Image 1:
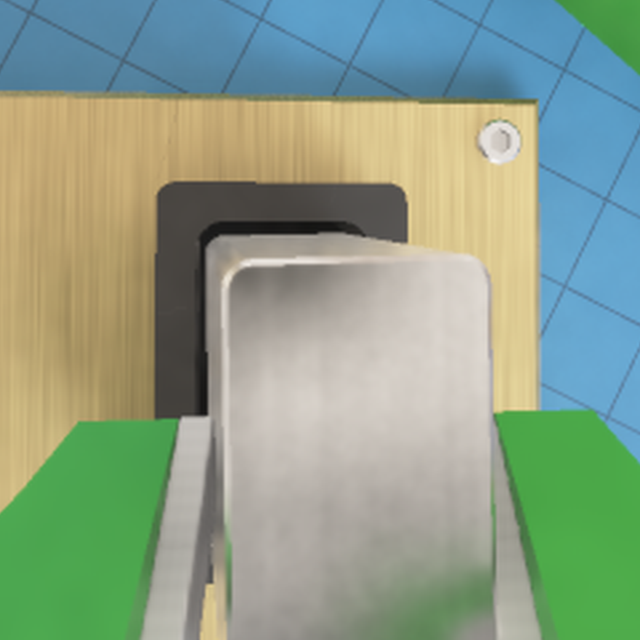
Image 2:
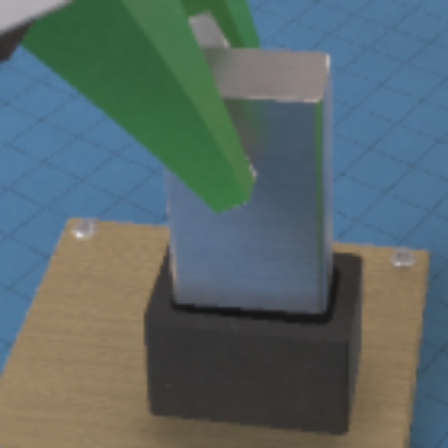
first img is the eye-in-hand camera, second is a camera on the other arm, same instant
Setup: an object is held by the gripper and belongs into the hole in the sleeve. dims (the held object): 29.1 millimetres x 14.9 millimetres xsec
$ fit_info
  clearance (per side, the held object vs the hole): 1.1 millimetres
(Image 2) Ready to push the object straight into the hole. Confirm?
Yes. It's lined up and straight, so guide it straight in.
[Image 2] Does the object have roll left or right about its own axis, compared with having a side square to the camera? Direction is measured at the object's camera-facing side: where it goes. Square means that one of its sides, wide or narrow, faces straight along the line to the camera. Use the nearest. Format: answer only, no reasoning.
left
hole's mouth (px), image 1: (282, 380)
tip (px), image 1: (285, 384)
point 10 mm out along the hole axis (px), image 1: (288, 395)
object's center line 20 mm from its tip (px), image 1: (306, 423)
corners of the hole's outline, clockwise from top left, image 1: (195, 221), (369, 221), (368, 538), (193, 544)
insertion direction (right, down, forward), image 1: [-0.13, 0.03, 0.99]
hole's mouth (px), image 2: (255, 287)
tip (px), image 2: (254, 282)
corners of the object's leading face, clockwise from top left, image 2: (187, 250), (334, 260), (325, 315), (172, 304)
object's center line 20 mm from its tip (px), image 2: (250, 200)
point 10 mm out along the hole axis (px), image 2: (255, 246)
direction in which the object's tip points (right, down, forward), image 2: [0.01, 0.89, 0.46]
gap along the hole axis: 1.5 mm
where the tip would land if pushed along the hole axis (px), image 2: (254, 288)
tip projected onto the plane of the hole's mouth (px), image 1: (284, 382)
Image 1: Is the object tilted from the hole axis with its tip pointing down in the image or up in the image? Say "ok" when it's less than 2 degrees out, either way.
ok
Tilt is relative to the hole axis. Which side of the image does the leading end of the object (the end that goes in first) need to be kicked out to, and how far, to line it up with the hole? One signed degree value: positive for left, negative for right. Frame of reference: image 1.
-2°
